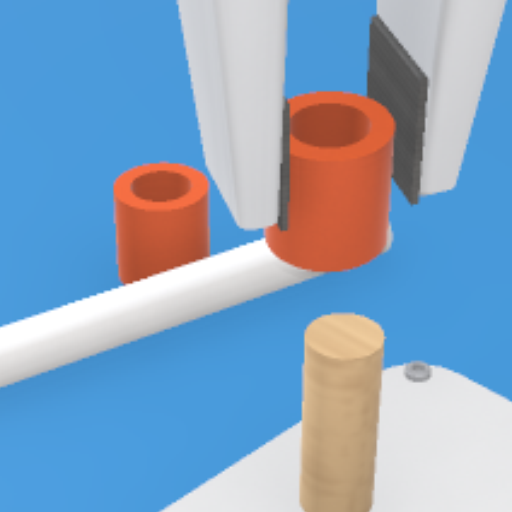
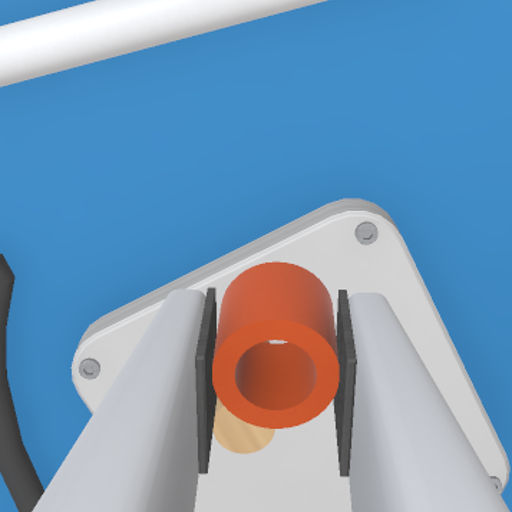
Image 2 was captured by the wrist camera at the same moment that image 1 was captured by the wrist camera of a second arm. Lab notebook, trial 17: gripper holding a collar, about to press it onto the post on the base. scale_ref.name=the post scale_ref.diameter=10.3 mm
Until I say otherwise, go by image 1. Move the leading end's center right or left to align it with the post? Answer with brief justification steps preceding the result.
Leading end at (325, 236), post at (344, 335)
Gap along the axis ≈ 1.8 mm
Pushed straight on, it lands at (325, 246)
Its miss has a component of 23.1 px left
Scale that way ≈ 7.42 px/mm
Offset = 23.1 / 7.42 = 3.1 mm
=> Right

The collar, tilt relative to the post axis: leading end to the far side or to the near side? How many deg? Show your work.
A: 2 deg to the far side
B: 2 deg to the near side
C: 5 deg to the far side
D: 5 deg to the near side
If it were straight, the collar would be seen about 58° from end-on
It's seen about 53° from end-on
Its rear end leans 58 - 53 = 5° to the near side, so its leading end points to the far side
=> C

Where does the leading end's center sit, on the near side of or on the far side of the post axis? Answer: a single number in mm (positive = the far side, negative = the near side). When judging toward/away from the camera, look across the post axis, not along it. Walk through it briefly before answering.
Image 1: leading end at (325, 236), post at (344, 335)
Image 2: leading end at (276, 312), post at (244, 426)
Let g be the gap along the axis, d the offset away from image 1's camera, and s the offset to the right in image 1
s ≈ -3.1 mm
In image 1 it looks 14.0 mm out along the axis: 0.81 g + 0.58 d + 0.01 s = 14.0
In image 2 it looks -17.4 mm out along the axis: 0.51 g - 0.8 d + 0.31 s = -17.4
Solving: g = 1.8 mm, d = 21.7 mm
=> 21.7
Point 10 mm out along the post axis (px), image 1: (347, 271)
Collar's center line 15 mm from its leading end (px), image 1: (328, 147)
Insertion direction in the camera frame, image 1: [0.05, 0.80, 0.60]
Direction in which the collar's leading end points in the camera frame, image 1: [0.07, 0.74, 0.66]
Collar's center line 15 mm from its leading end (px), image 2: (275, 362)
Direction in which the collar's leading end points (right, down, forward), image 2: [0.02, -0.46, 0.89]
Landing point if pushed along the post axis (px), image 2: (276, 307)
